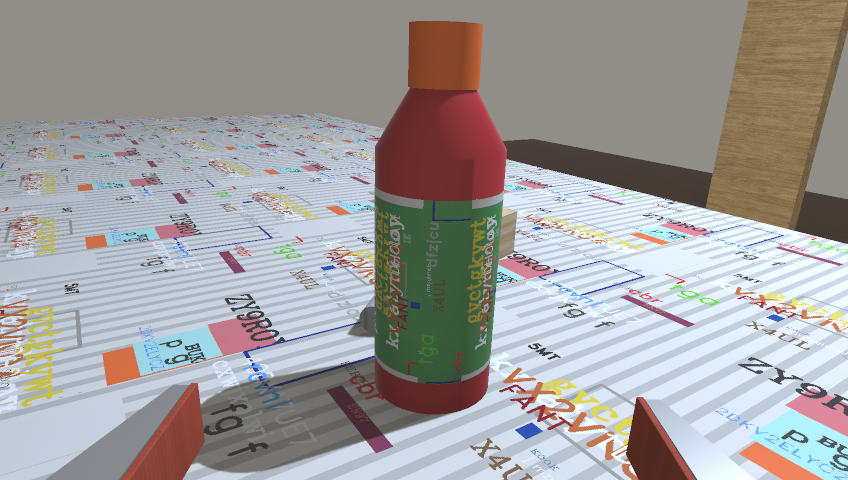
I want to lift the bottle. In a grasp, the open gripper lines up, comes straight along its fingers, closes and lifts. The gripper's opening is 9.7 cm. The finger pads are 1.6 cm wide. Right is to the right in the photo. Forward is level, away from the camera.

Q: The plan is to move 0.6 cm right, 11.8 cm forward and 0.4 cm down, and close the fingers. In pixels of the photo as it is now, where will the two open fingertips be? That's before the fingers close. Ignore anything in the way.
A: (322, 252) and (542, 259)

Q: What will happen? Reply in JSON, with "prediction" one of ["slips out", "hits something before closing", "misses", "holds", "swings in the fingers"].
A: {"prediction": "holds"}

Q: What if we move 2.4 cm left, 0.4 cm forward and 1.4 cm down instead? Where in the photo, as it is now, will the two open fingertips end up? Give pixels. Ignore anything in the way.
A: (115, 448) and (516, 461)

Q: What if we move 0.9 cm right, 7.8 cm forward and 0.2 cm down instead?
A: (311, 282) and (575, 290)
